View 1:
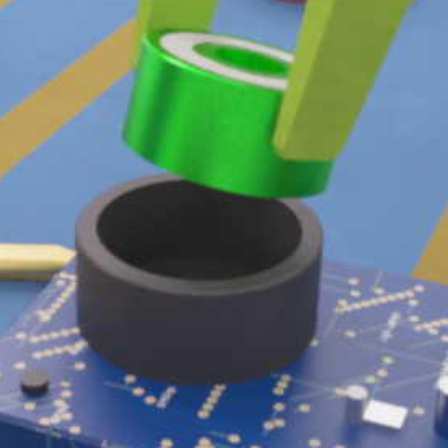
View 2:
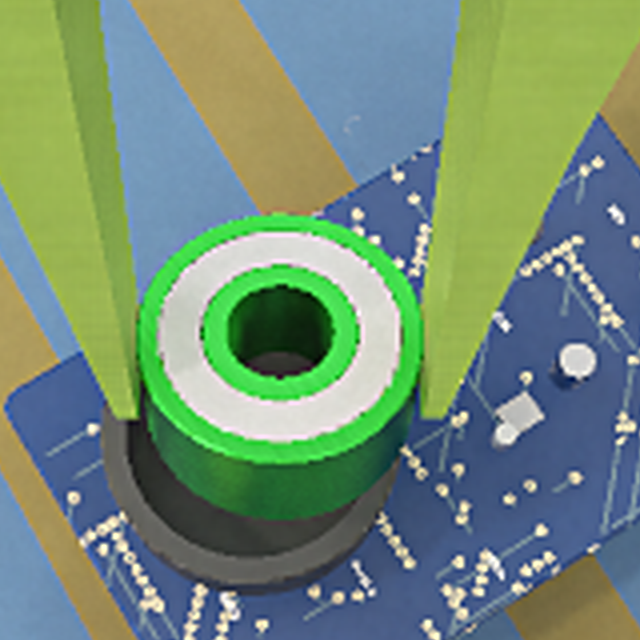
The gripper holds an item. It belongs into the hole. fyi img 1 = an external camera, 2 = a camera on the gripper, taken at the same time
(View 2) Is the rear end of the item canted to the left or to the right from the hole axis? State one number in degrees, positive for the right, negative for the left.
0

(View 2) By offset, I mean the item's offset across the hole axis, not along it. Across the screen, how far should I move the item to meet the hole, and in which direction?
3.8 mm to the left

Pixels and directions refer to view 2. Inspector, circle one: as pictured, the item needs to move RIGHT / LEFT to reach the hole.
Left

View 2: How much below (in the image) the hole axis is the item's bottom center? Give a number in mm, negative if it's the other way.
-1.7

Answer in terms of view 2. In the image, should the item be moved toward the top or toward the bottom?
Bottom

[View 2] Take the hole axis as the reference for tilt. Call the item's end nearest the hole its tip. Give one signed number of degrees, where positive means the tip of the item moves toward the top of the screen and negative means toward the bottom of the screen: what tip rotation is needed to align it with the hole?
15

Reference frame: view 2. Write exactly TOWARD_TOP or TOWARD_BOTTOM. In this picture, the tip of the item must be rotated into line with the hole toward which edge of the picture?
TOWARD_TOP

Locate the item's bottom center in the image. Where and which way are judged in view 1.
[224, 156]

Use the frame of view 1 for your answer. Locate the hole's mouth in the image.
[199, 226]

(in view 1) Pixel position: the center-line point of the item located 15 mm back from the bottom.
[248, 65]

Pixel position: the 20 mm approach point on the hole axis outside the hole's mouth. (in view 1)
[202, 113]

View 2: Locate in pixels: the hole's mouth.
[251, 431]

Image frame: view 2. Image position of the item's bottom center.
[279, 396]

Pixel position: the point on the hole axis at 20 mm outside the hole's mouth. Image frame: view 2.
[247, 397]

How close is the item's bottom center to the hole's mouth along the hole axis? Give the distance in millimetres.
13.6 mm

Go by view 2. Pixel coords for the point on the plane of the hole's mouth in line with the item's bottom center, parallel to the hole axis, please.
[279, 419]

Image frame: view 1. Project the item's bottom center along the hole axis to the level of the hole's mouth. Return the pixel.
[221, 233]

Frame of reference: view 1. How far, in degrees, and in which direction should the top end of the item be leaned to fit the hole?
12° to the left

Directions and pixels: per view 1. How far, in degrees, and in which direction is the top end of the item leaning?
12° to the right
